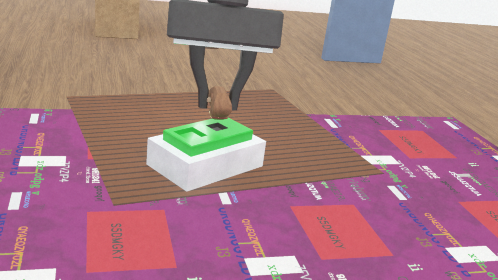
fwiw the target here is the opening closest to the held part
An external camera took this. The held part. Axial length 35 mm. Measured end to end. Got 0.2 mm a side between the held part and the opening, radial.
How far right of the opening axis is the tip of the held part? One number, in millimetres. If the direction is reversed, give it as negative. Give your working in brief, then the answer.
Bottom at (218, 118), opening at (217, 126)
Gap along the axis ≈ 11.2 mm
Pushed straight in, it lands at (217, 127)
Its miss has a component of 0.1 px left
Scale that way ≈ 0.86 px/mm
Offset = 0.1 / 0.86 = 0.1 mm
So: -0.1
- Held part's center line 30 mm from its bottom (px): (220, 93)
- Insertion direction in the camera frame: [-0.12, 0.91, 0.40]
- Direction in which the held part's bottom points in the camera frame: [-0.11, 0.91, 0.39]
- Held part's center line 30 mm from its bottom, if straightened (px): (220, 93)
